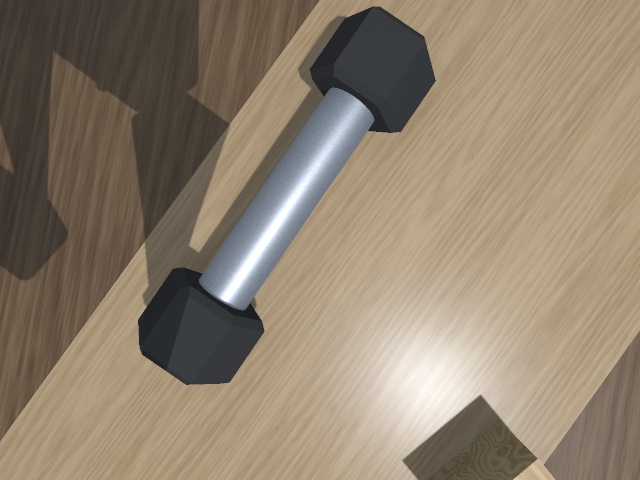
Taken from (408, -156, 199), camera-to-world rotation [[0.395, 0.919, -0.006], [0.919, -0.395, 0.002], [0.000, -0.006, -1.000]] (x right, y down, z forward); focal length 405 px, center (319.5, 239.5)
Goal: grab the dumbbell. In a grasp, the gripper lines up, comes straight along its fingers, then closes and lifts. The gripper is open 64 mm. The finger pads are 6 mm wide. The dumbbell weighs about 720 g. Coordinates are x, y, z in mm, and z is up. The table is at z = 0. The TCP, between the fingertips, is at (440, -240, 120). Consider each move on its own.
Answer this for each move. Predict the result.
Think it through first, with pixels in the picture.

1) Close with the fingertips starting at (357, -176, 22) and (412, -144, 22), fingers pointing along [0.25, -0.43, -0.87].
Open fingertips: (231, 153) and (349, 240)
Their height above the table: 22 mm
Way in: clear.
The fingers overlap it by 14 mm from their tips.
Width at the pads: 23 mm
Once gripped, the pads press on it head-on.
Weight: about 720 g
Center of mass: (287, 200)
The pads can hold that.
Answer: It's held firmly, and lifts cleanly.

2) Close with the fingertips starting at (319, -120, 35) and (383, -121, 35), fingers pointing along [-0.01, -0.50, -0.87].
Open fingertips: (315, 6) and (374, 152)
Their height above the table: 35 mm
Way in: clear.
The fingers overlap it by 10 mm from their tips.
They meet a corner or a slope.
That's too steep for friction to hold.
Answer: It slips out of the fingers as they lift.

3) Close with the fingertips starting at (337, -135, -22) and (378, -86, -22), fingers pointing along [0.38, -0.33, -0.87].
Open fingertips: (304, 107) and (416, 142)
Their height above the table: -22 mm
Way in: a finger hits the table at (312, 63).
Answer: A finger hits the table on the way in.
